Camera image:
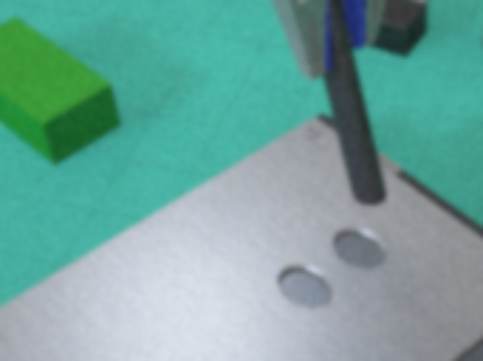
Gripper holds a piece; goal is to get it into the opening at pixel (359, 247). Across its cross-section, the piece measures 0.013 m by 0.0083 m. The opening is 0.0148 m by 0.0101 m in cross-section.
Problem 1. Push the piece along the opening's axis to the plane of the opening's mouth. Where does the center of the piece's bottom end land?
(370, 228)

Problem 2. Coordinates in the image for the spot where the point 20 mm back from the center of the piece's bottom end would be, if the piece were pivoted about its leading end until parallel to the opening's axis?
(367, 134)

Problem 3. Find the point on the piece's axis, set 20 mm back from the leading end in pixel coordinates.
(352, 123)

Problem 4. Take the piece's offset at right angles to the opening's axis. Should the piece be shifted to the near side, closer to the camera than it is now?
Yes

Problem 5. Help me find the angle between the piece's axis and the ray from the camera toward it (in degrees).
61

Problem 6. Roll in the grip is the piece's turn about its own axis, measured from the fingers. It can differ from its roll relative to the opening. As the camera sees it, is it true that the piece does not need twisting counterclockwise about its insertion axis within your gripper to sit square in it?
No

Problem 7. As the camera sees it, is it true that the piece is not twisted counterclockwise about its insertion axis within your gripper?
Yes

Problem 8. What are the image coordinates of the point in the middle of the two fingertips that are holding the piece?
(338, 57)

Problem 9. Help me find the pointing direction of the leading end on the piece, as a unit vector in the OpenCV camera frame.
[0.20, 0.87, 0.46]

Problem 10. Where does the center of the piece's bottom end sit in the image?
(369, 194)

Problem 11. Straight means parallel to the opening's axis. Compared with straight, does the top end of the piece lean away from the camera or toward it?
away

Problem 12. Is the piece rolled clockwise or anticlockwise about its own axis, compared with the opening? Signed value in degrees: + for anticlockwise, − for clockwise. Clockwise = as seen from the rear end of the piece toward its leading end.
-19

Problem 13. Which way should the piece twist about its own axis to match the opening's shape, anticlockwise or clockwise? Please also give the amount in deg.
19° anticlockwise
